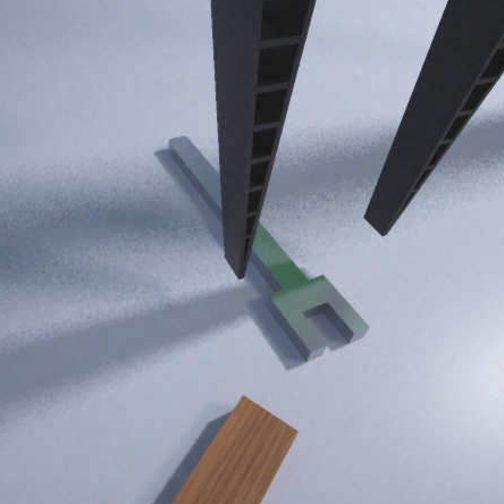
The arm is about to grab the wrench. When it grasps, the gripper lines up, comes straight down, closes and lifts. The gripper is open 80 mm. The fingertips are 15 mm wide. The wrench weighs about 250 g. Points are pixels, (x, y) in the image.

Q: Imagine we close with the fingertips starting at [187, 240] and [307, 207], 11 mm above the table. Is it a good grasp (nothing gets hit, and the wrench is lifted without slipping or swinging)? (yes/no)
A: no
